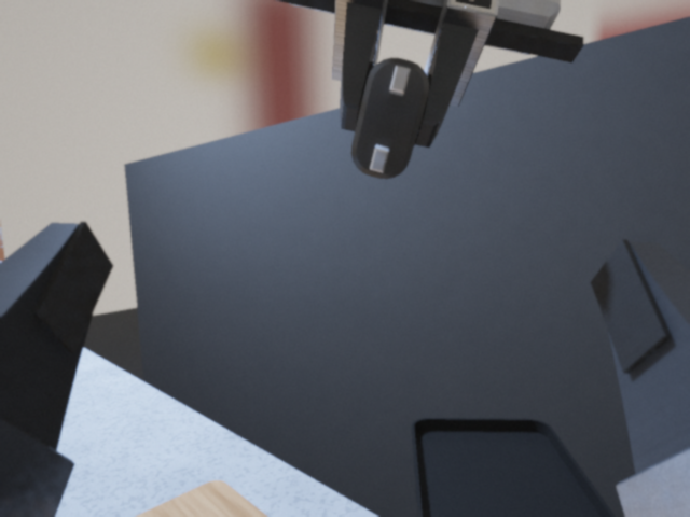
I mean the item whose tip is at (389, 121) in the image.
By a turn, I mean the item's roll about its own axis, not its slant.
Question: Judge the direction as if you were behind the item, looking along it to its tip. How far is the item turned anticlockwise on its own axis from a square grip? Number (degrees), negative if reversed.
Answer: 2
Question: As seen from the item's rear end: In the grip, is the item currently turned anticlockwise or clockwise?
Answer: anticlockwise
